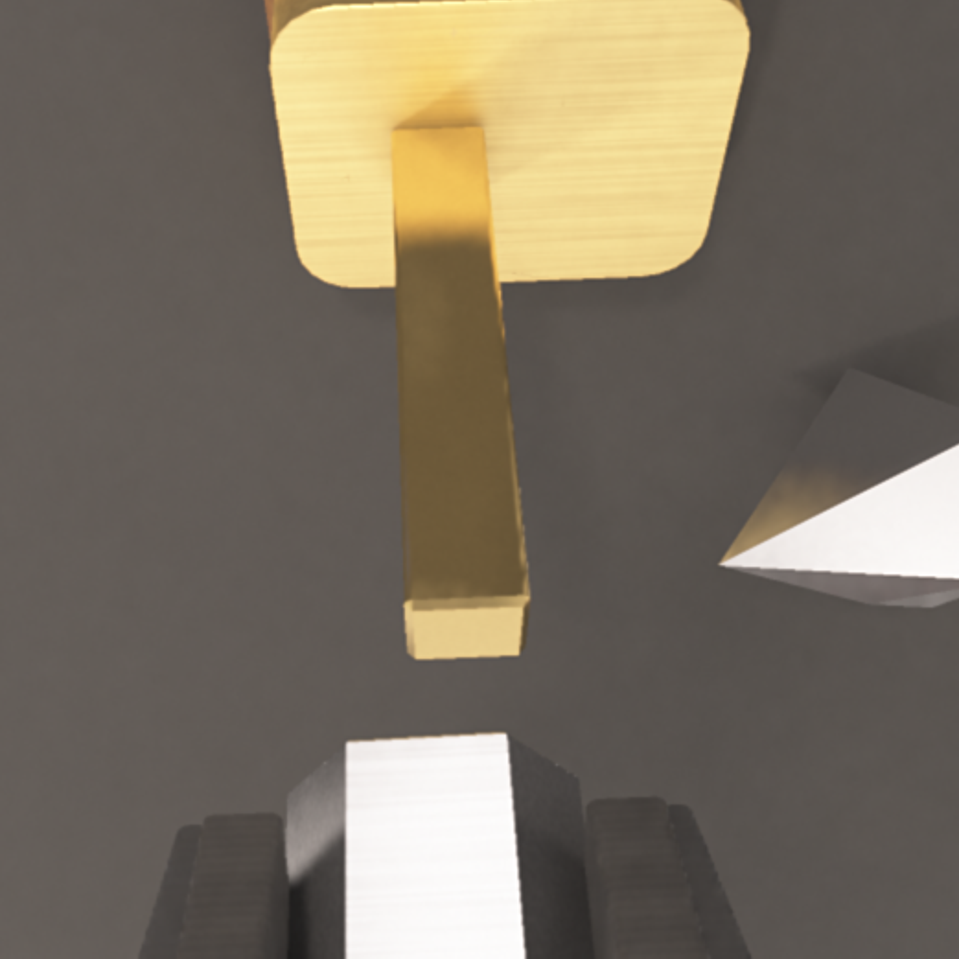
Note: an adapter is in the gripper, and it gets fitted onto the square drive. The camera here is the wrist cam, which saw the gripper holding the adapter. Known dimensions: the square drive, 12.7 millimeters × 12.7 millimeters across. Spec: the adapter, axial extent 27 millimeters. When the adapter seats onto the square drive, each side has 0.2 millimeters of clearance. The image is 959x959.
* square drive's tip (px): [467, 633]
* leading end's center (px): [432, 783]
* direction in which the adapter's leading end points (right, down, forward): [-0.04, -0.80, 0.60]
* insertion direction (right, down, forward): [-0.03, -0.80, 0.60]
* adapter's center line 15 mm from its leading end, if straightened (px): [439, 946]
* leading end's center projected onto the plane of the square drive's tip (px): [427, 644]
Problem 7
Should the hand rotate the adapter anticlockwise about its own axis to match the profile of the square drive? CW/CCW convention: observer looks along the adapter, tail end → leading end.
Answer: no
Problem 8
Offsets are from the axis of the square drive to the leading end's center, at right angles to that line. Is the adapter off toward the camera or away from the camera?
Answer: away from the camera
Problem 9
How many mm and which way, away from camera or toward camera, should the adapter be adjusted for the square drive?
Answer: 2.0 mm toward the camera.
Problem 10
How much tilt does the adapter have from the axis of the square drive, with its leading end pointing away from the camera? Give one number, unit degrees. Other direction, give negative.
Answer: 0
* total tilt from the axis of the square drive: 0°
